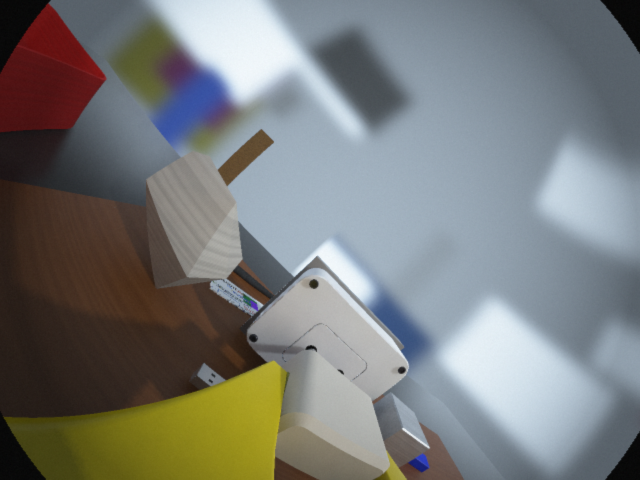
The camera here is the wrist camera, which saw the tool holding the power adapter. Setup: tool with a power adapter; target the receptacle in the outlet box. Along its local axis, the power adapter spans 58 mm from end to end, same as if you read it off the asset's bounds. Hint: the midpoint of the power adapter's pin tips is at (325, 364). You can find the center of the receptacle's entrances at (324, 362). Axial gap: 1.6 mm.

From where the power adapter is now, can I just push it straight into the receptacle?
Yes. It's lined up and straight, so slide it straight in.
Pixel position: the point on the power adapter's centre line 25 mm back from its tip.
(325, 396)
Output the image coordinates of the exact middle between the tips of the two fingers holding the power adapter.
(325, 410)
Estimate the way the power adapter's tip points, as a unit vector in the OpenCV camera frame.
[0.00, 0.00, 1.00]
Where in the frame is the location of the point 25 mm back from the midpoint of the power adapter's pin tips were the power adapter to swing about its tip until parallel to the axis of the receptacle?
(326, 396)
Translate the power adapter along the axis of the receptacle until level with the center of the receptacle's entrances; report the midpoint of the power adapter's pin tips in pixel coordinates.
(325, 363)
